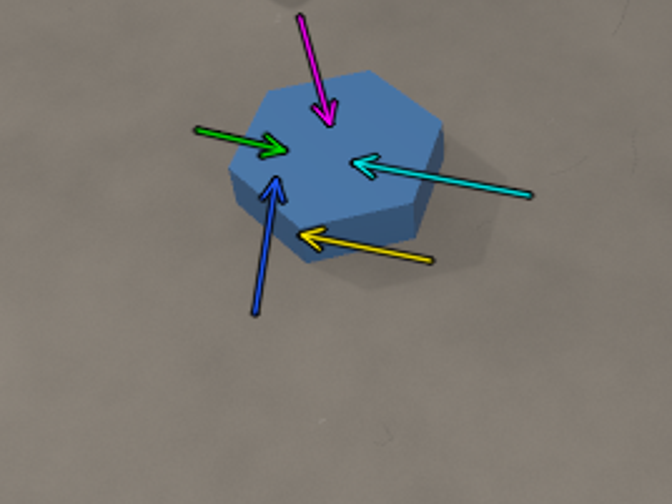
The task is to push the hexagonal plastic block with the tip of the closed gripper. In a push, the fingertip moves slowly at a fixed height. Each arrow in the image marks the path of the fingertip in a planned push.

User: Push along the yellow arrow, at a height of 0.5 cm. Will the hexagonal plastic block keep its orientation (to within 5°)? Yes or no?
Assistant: No

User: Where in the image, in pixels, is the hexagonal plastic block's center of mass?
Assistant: [339, 162]

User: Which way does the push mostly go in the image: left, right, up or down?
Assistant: left
